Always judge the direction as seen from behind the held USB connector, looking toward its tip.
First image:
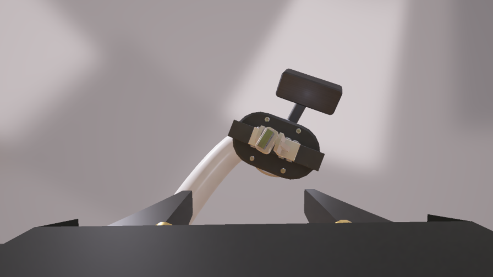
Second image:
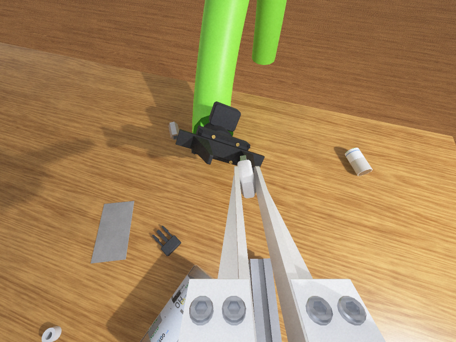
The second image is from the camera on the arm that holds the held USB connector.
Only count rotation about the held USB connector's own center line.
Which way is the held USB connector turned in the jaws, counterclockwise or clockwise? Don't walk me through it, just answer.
counterclockwise
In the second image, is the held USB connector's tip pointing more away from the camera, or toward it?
away
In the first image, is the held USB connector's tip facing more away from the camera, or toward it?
toward
